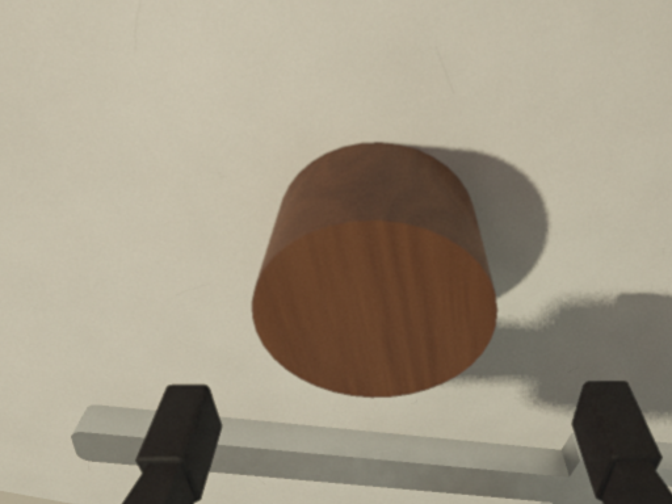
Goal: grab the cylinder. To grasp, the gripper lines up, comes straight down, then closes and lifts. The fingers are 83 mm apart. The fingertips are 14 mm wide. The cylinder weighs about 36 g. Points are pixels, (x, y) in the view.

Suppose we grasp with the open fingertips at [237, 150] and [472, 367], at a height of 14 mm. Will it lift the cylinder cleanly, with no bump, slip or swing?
Yes
